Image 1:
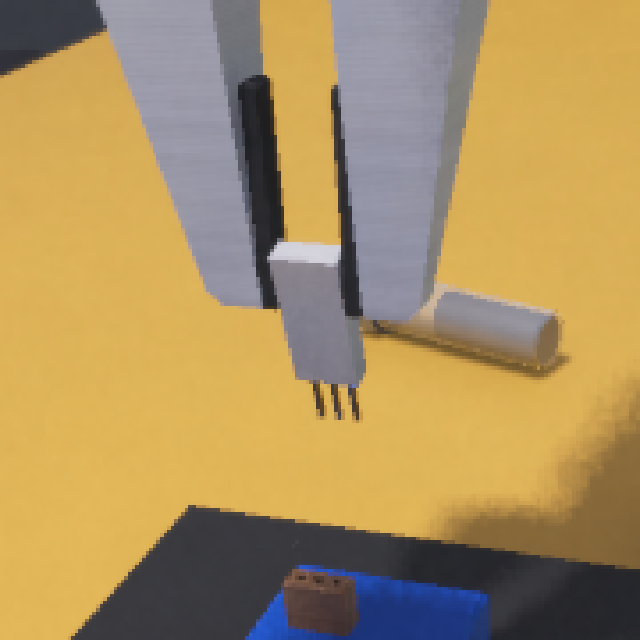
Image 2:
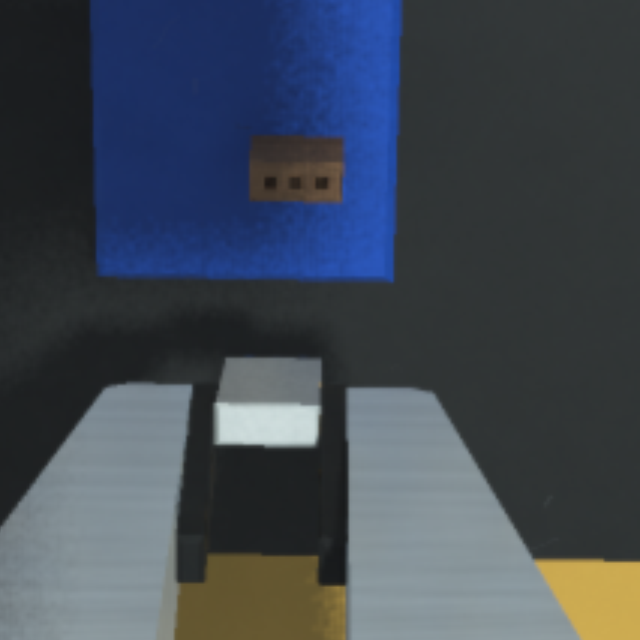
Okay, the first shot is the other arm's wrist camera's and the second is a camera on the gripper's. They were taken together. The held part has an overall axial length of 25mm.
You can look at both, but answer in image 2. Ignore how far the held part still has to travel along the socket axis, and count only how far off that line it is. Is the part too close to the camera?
No.

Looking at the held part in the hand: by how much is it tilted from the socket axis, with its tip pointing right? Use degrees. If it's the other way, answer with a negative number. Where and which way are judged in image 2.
1

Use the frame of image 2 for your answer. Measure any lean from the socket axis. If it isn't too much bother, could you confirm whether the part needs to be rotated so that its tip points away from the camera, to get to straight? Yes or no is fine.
No

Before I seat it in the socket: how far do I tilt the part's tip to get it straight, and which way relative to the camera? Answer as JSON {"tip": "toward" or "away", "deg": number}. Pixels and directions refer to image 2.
{"tip": "toward", "deg": 13}
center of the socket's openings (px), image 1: [318, 579]
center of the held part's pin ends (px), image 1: [340, 417]
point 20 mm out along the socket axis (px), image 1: [302, 450]
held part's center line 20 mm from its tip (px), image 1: [313, 285]
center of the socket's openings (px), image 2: [296, 183]
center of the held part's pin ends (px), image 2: [276, 359]
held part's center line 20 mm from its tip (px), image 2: [268, 412]
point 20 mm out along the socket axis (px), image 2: [292, 264]
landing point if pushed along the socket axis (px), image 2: [280, 273]
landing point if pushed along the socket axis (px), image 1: [352, 544]

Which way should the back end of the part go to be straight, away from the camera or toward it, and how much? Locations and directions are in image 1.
Away from the camera, 12 degrees.

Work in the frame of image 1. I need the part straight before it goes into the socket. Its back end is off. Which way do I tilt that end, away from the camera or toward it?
Away from the camera.
